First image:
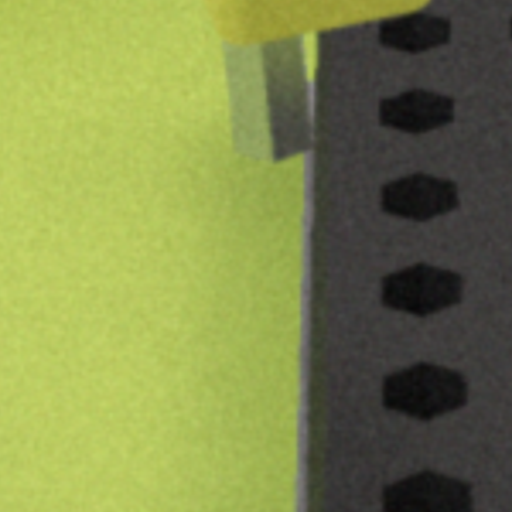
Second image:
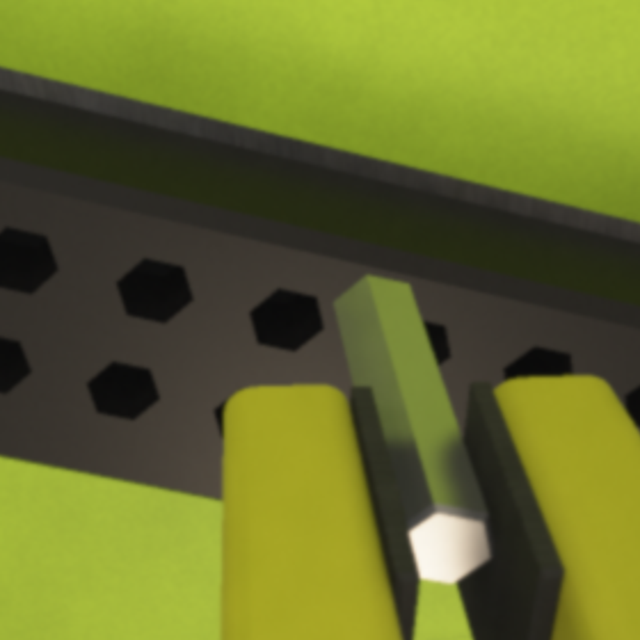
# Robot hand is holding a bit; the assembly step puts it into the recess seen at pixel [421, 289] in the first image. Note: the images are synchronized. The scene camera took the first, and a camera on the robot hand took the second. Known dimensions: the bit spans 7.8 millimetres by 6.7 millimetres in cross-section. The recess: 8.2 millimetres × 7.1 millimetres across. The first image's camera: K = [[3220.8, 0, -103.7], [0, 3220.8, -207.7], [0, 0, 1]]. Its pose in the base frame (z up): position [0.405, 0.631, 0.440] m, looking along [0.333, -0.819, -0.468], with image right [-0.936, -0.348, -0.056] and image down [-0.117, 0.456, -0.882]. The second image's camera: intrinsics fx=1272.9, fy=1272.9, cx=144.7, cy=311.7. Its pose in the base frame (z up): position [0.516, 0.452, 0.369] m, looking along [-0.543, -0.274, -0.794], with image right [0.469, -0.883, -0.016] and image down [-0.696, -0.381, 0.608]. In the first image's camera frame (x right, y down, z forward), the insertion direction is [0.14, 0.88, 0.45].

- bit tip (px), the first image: (273, 142)
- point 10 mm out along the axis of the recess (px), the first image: (413, 196)
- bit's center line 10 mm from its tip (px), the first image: (263, 45)
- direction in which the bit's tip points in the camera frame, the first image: [0.14, 0.88, 0.45]
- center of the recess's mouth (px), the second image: (286, 320)
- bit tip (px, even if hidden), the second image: (374, 308)
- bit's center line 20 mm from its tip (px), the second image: (415, 449)
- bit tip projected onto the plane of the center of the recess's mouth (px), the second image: (351, 229)
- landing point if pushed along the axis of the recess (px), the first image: (287, 275)
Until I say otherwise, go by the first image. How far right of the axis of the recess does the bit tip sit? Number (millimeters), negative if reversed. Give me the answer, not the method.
-11.6
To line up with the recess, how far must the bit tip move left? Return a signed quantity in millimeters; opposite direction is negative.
-11.6
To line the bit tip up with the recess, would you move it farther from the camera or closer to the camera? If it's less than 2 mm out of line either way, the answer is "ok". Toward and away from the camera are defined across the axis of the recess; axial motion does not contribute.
closer
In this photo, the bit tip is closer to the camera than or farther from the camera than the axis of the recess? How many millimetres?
3.5 mm farther
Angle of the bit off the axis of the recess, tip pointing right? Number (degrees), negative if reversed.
0
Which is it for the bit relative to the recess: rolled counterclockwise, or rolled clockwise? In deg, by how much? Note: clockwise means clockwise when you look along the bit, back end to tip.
1° counterclockwise
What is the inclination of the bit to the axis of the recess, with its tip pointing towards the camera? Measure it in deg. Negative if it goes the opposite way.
0
